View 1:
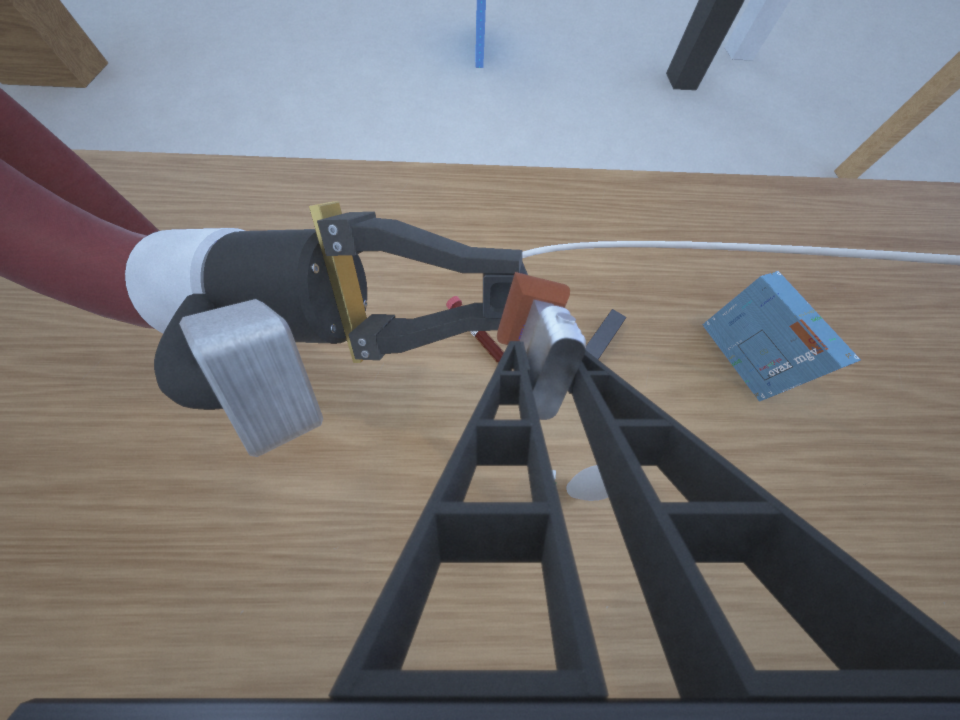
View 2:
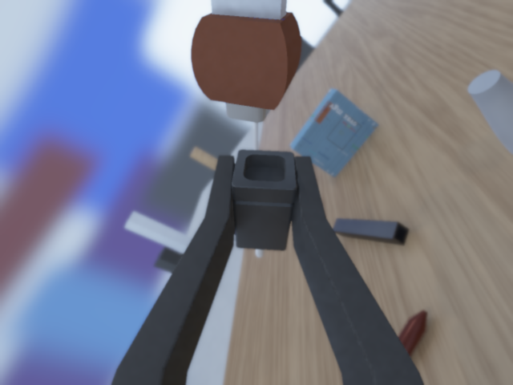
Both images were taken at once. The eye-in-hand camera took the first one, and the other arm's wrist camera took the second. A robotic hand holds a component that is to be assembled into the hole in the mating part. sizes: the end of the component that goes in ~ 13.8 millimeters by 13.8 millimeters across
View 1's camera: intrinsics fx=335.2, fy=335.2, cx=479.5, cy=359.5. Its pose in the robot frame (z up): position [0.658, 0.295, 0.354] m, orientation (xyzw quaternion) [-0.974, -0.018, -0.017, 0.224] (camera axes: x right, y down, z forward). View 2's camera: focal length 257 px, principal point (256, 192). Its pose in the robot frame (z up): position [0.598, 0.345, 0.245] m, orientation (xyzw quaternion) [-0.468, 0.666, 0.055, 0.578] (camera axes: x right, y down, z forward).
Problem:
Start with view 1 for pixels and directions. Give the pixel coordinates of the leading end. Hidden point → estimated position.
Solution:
(526, 298)
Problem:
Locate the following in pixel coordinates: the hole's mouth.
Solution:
(505, 297)
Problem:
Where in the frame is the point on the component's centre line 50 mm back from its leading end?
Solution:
(544, 353)
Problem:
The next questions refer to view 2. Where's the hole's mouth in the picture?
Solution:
(265, 167)
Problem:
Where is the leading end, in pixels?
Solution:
(249, 111)
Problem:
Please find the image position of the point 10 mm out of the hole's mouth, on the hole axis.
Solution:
(266, 144)
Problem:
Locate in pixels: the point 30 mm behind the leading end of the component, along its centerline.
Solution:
(249, 7)
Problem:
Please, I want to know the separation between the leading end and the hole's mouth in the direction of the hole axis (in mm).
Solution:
17.9 mm
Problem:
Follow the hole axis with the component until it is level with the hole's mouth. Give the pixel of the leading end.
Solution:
(249, 154)
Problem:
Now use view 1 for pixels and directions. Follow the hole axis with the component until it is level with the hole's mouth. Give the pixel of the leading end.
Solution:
(522, 285)
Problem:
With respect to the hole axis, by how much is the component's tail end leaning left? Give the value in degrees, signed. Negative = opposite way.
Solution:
0
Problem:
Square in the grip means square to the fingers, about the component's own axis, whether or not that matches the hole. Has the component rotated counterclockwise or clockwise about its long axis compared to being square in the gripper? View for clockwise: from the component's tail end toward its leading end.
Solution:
clockwise
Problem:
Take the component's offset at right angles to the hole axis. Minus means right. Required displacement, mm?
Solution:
9.4 mm
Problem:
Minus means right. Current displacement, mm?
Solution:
-9.4 mm
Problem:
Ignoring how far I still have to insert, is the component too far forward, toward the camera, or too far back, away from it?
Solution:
It's too far forward.
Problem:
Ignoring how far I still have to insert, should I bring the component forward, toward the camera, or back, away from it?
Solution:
I should bring it back.
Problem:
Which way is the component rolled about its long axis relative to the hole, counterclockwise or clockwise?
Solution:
clockwise
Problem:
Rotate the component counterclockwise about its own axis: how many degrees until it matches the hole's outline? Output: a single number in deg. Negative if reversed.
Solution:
14
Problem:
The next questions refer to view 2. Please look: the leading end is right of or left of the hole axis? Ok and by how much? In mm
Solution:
left, 6.1 mm
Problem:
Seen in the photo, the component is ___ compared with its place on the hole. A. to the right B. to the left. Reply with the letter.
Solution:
B
